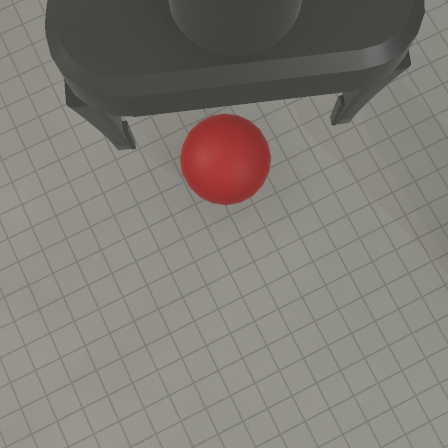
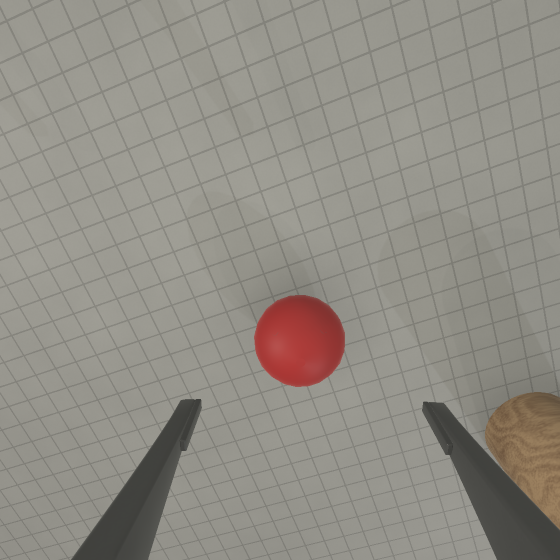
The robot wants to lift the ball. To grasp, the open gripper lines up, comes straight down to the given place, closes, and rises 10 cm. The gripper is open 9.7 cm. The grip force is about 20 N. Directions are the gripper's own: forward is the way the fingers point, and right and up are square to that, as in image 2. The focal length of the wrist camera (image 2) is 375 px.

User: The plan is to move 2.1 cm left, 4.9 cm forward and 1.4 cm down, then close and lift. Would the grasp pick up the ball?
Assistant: No.

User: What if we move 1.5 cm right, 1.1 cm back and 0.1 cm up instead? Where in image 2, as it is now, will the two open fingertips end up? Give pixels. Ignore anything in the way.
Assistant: (232, 418) and (469, 421)

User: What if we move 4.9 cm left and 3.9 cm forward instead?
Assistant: (128, 358) and (305, 360)
